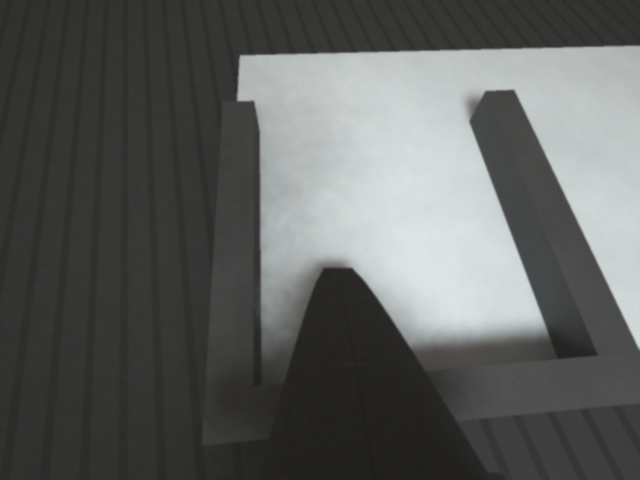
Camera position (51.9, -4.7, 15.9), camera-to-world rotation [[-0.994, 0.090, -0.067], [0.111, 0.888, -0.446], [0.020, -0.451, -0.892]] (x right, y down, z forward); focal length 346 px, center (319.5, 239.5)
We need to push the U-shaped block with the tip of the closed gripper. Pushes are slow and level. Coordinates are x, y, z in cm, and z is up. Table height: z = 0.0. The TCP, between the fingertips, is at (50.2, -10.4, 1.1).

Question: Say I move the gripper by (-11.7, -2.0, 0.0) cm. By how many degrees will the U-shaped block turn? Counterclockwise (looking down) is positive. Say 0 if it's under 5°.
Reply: 0
